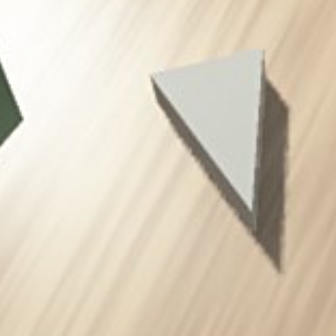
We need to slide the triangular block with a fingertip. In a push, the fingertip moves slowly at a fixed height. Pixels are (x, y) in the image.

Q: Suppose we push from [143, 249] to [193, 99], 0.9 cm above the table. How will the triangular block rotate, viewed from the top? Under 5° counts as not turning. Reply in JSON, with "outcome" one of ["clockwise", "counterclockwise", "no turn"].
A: {"outcome": "clockwise"}

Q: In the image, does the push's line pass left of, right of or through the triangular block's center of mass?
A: Left of it

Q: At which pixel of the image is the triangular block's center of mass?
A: [223, 121]

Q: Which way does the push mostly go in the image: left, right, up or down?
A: up
